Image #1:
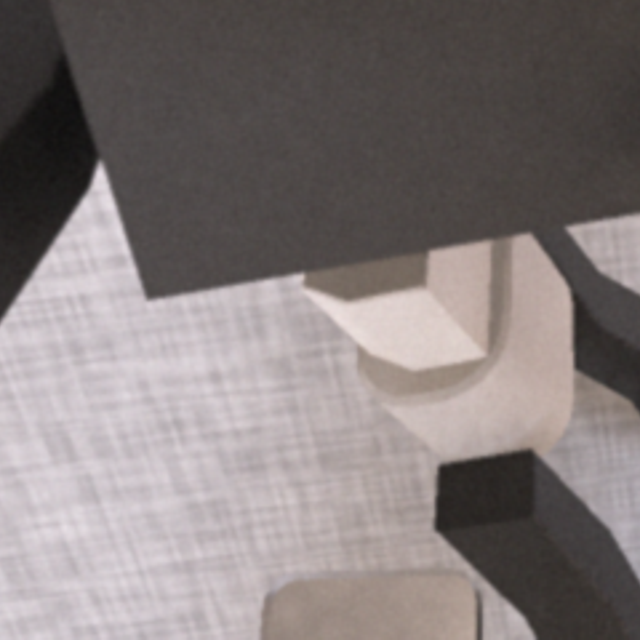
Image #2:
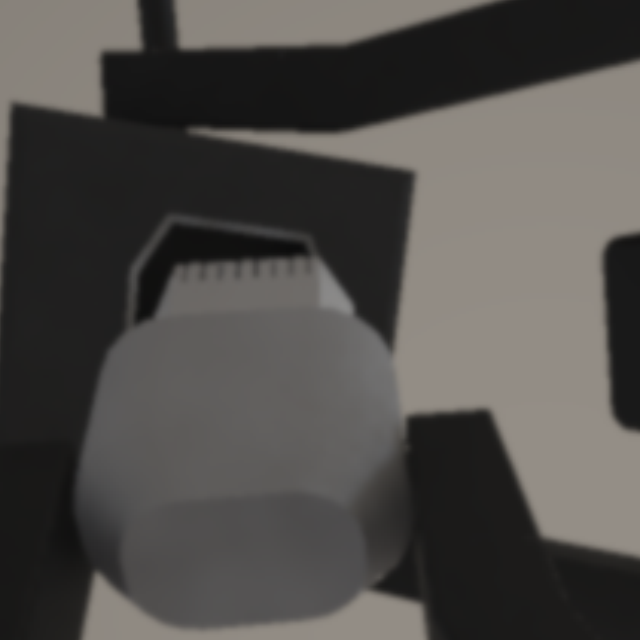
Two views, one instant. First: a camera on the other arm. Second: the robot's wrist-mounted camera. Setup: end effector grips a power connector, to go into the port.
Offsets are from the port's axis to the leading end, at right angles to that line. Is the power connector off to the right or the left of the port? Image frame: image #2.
It's off to the right.
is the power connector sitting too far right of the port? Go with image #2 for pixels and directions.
yes
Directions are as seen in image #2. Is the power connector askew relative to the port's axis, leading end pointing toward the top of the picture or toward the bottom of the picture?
up
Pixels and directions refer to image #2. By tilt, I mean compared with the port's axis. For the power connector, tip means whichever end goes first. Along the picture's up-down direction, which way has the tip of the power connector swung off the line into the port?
Upward
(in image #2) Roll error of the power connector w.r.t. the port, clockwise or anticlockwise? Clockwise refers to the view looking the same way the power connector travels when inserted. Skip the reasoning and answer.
anticlockwise
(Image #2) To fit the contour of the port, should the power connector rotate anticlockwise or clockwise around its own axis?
clockwise
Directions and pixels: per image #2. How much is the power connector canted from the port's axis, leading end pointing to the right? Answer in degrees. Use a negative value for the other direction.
10
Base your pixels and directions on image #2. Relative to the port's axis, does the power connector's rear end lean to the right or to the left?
left
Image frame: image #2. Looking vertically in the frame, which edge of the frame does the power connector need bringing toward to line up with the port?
The top edge
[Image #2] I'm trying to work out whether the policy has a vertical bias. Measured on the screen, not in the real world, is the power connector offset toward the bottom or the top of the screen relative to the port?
Bottom
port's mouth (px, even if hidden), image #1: [342, 131]
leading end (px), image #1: [369, 213]
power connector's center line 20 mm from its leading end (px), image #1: [457, 311]
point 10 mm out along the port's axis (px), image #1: [354, 212]
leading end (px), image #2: [256, 322]
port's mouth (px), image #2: [233, 297]
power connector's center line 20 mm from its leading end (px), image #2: [251, 431]
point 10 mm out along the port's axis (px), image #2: [247, 306]
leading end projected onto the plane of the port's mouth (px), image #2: [242, 312]
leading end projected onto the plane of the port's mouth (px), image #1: [358, 136]
